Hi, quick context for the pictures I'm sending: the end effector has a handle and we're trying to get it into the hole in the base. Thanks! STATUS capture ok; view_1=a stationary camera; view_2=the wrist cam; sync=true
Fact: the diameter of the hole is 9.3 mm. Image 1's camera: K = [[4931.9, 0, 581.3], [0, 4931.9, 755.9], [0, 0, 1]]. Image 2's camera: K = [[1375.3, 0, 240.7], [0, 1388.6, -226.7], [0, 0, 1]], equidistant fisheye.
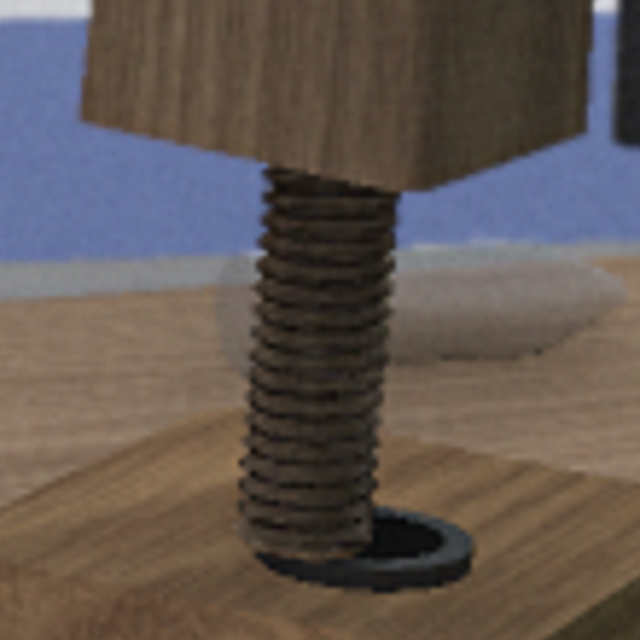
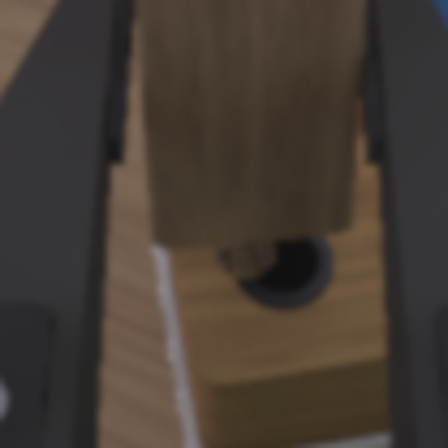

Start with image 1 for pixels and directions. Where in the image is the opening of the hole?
(365, 535)

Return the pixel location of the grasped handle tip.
(303, 539)

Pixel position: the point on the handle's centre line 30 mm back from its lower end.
(345, 17)

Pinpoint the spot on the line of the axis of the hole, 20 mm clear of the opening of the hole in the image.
(389, 194)

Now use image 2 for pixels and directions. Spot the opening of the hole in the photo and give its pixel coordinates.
(283, 260)

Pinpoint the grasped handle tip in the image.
(244, 251)

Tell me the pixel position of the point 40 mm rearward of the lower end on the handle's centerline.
(243, 73)

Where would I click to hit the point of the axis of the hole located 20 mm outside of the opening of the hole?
(288, 179)

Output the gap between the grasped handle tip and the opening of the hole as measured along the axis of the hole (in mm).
0.5 mm

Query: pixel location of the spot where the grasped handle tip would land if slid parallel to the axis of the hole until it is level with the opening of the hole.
(244, 253)

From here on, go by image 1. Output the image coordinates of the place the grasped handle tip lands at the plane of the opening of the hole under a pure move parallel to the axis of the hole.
(302, 548)

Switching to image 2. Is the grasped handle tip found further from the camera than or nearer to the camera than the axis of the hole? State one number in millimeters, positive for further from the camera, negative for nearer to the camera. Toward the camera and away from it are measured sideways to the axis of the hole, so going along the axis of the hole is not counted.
0.8

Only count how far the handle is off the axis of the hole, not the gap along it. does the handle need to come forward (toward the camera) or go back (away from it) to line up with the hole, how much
forward, 0.8 mm

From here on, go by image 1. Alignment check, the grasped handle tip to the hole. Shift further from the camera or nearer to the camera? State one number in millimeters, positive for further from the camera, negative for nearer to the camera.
3.4

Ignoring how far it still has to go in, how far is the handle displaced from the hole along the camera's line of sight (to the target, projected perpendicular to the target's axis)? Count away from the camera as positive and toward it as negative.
-3.4 mm
